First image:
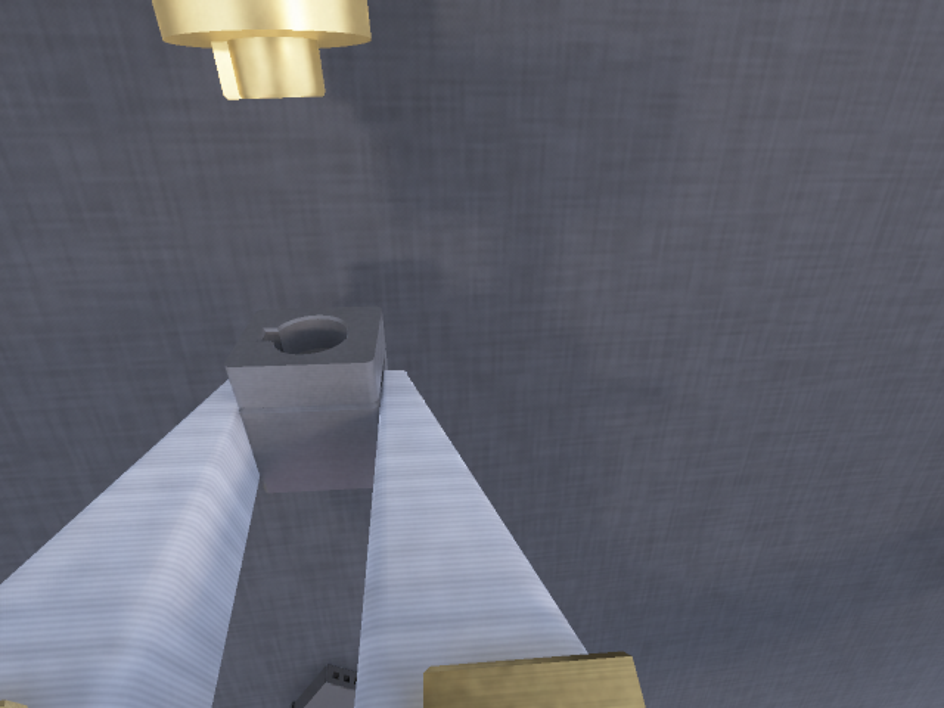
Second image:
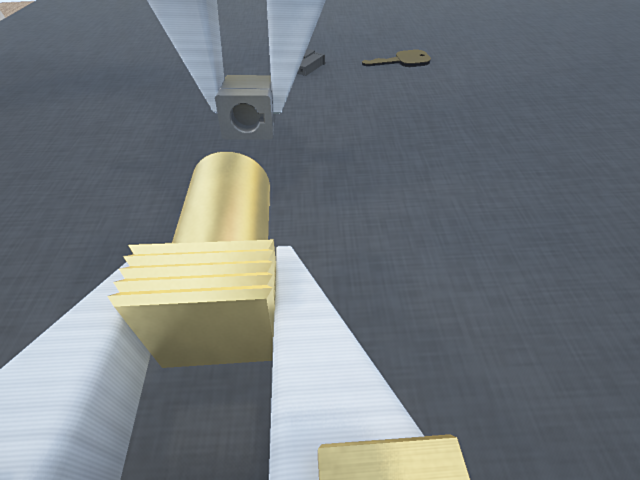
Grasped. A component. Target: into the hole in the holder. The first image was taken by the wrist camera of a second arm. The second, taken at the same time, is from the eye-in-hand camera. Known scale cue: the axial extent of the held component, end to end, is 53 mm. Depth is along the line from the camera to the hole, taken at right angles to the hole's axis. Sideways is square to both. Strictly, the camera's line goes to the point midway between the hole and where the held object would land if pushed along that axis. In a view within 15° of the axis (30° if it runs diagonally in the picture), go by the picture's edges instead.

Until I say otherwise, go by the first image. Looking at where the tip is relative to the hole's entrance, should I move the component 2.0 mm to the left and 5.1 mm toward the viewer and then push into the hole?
Not yet. Swing the component's tail end 5° toward the viewer, pivoting on its tip. Then make that move, and push it straight in.
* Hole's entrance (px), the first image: (310, 333)
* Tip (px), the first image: (283, 97)
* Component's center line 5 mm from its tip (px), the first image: (274, 47)
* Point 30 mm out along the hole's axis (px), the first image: (263, 89)
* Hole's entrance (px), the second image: (245, 118)
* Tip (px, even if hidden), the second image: (233, 174)
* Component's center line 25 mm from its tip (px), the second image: (224, 233)
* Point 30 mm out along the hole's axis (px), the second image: (232, 159)
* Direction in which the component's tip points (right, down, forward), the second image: [-0.08, -0.73, 0.68]
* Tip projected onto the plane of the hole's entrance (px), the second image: (245, 133)
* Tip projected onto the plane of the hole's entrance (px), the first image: (322, 314)
